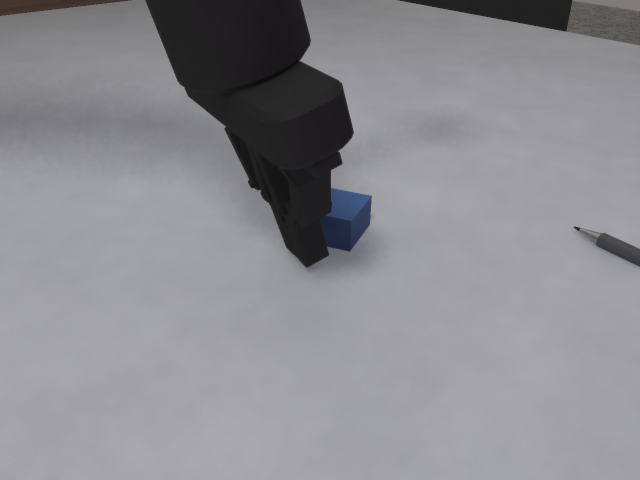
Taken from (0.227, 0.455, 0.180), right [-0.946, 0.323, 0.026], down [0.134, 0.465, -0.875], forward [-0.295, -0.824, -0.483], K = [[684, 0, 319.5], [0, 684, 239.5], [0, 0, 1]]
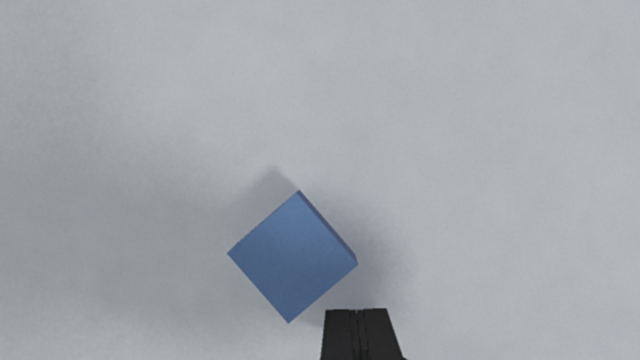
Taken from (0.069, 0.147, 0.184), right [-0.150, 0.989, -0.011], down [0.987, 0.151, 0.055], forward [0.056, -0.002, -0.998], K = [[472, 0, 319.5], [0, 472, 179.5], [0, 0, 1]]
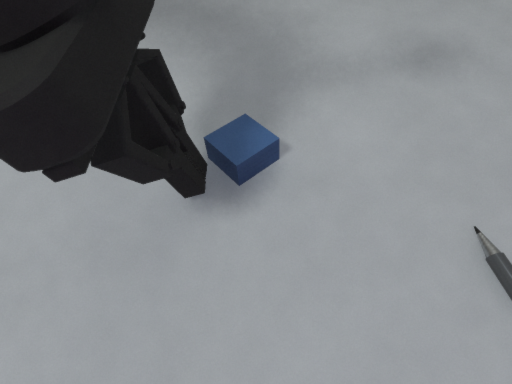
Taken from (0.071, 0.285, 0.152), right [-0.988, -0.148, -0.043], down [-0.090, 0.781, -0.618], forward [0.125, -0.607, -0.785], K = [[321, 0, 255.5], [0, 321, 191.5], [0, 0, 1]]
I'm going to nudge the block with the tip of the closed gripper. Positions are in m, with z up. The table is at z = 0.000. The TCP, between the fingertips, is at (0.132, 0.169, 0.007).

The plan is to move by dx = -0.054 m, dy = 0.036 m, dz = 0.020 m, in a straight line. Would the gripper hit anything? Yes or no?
No

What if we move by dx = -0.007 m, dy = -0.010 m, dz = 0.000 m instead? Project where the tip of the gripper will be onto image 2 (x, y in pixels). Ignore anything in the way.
(331, 302)
